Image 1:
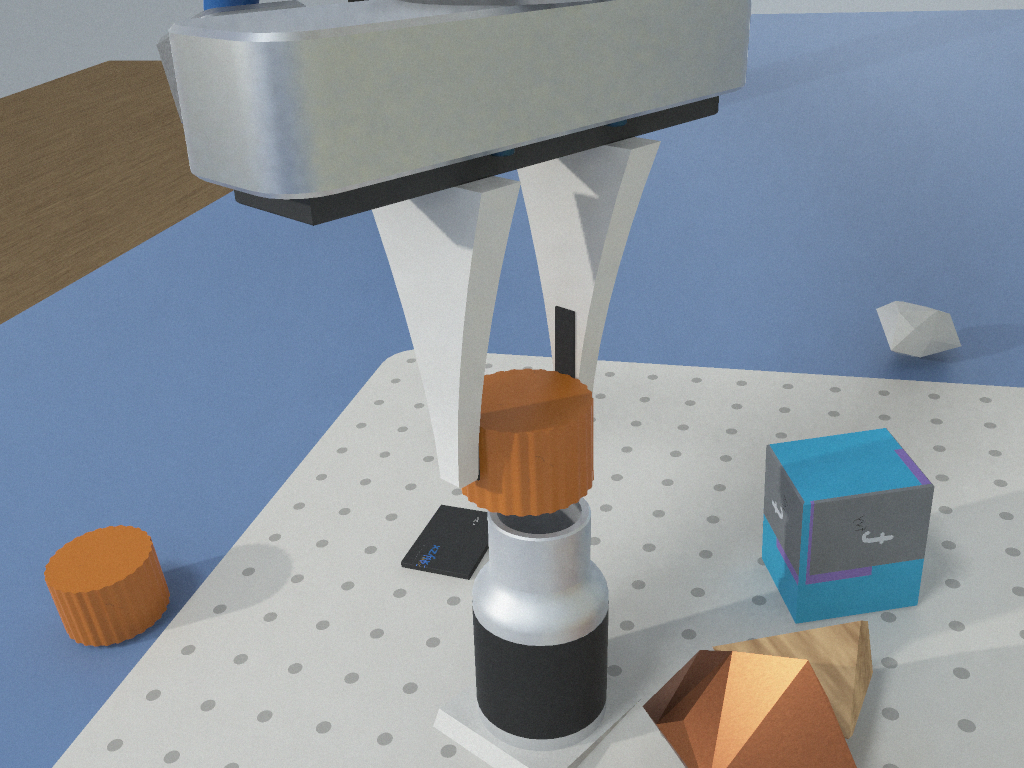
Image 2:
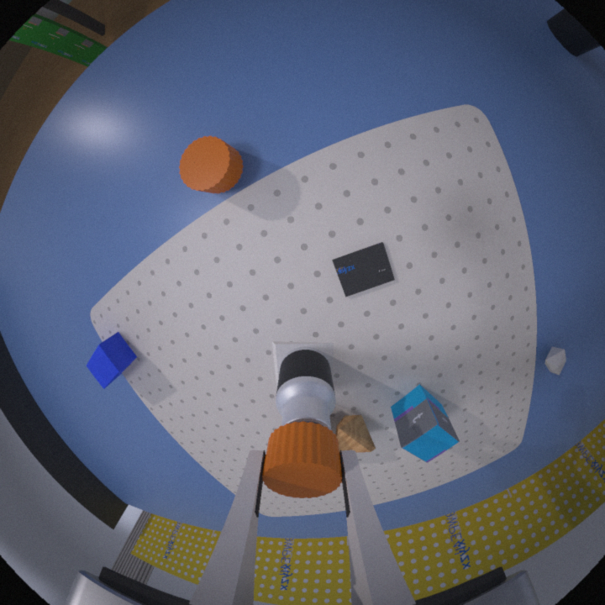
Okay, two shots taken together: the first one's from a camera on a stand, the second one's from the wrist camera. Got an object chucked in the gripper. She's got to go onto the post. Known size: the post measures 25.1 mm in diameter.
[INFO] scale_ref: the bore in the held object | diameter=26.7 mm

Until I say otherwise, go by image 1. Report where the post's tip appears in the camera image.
(539, 510)
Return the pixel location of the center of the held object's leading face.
(526, 478)
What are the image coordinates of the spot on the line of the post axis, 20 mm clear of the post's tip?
(538, 437)
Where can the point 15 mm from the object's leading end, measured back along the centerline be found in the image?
(524, 423)
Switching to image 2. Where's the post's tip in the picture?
(306, 434)
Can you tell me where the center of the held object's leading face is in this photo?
(303, 444)
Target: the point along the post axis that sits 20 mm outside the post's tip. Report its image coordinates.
(306, 467)
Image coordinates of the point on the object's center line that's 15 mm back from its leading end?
(302, 470)
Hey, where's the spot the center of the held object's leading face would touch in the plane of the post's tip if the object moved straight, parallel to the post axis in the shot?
(303, 431)
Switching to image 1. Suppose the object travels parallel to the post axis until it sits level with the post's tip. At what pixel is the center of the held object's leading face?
(526, 508)
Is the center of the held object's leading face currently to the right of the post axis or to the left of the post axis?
Left
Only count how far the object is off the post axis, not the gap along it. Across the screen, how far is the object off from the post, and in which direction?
3.0 mm to the left
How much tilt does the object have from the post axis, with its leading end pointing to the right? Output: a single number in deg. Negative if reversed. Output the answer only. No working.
1
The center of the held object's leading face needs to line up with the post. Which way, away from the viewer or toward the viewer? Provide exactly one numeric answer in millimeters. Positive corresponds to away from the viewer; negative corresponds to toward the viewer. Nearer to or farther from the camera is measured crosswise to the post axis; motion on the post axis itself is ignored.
-0.7
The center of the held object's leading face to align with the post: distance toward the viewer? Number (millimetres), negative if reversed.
0.7
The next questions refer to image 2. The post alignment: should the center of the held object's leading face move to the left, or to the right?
Right
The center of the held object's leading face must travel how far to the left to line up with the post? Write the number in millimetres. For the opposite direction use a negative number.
-1.5
